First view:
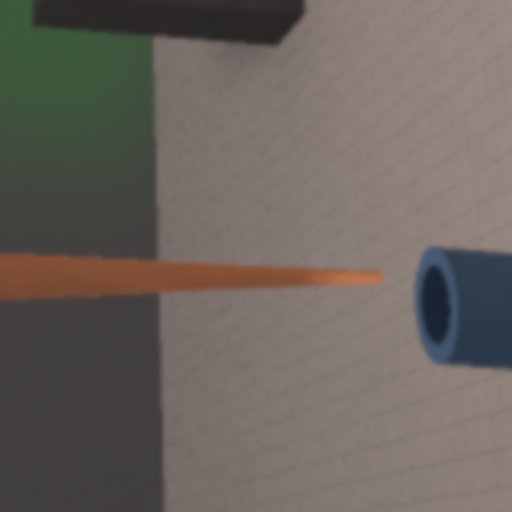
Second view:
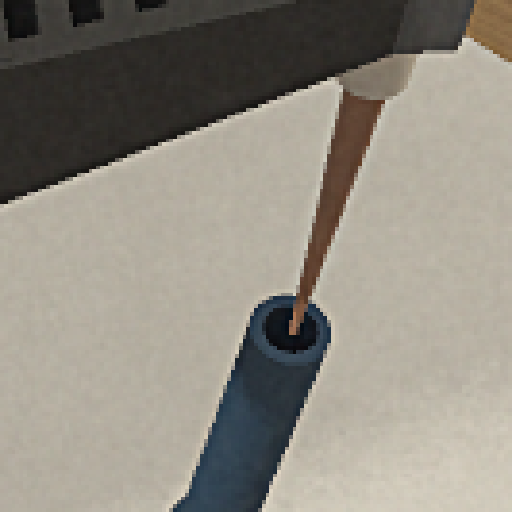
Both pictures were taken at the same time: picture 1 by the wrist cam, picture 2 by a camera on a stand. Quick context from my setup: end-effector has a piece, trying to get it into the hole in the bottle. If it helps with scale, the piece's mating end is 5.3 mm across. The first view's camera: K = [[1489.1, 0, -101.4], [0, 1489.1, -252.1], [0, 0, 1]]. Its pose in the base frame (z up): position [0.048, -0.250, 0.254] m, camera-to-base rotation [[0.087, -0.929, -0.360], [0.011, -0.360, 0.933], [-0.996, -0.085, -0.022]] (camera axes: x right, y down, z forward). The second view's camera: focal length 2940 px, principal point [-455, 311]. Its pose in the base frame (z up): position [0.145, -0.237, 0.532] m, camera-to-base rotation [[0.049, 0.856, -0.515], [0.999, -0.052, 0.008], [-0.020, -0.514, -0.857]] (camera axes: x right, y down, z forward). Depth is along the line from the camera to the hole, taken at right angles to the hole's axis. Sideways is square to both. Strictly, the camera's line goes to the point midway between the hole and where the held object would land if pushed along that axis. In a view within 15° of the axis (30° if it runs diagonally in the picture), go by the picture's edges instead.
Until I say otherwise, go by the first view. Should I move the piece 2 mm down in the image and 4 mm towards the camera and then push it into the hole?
No. That move goes the wrong way. Tilt the piece's back end 4° up in the image and 3° towards the camera, pivoting on its leading end. Shift the piece 2 mm down in the image and 4 mm away from the camera. Then slide it straight in.

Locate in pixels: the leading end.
[381, 277]

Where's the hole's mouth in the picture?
[435, 304]

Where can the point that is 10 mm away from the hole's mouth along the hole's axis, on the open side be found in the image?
[332, 296]

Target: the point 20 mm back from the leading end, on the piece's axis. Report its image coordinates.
[169, 276]

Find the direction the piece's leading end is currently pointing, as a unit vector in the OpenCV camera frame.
[1.00, 0.00, 0.00]

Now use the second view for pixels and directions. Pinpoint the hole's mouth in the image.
[290, 329]

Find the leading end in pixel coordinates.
[293, 331]

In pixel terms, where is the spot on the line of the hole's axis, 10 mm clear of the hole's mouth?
[305, 290]

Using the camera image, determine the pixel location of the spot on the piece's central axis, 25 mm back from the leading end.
[328, 213]

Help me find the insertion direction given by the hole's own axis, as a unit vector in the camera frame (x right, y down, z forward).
[0.02, 0.51, 0.86]

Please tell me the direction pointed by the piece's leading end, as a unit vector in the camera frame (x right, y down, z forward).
[0.03, 0.59, 0.81]

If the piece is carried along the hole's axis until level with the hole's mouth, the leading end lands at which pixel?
[283, 357]

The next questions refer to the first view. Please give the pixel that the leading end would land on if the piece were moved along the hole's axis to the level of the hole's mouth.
[450, 282]

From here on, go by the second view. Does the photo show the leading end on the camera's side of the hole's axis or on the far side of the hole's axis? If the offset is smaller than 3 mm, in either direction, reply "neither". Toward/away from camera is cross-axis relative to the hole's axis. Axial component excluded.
Camera's side

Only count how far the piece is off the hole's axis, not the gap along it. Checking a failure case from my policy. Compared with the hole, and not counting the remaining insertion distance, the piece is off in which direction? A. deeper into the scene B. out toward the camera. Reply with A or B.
B
